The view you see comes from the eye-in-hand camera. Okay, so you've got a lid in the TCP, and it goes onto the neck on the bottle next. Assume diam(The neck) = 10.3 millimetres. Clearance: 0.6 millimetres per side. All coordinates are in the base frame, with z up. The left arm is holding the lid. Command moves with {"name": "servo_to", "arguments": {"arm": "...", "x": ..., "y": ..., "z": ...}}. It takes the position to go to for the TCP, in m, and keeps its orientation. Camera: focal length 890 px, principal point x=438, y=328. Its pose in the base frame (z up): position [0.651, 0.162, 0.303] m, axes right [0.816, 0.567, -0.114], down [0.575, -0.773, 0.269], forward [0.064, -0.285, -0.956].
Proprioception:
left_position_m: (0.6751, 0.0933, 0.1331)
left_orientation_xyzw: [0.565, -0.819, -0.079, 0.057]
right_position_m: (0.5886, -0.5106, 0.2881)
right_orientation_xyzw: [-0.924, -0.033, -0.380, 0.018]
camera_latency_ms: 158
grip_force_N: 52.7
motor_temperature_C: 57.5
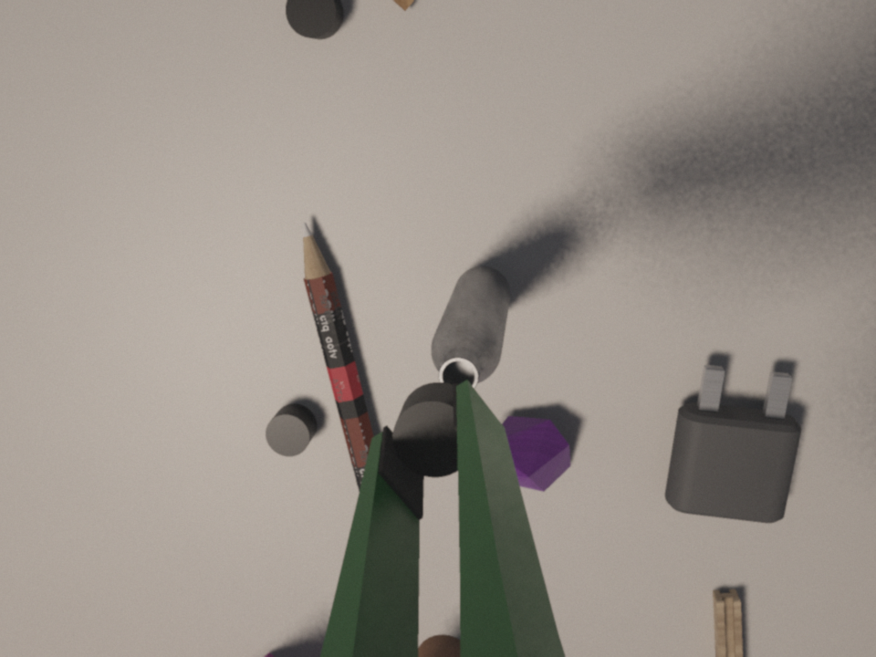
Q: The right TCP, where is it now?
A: (0.5886, -0.5106, 0.2881)
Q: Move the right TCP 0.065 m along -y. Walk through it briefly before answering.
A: Now at (0.5886, -0.5106, 0.2881)
Move by (0.0000, -0.0650, 0.0000)
x: 0.5886 + 0.0000 = 0.5886
y: -0.5106 - 0.0650 = -0.5756
z: 0.2881 + 0.0000 = 0.2881
So: {"name": "servo_to", "arguments": {"arm": "right", "x": 0.5886, "y": -0.5756, "z": 0.2881}}
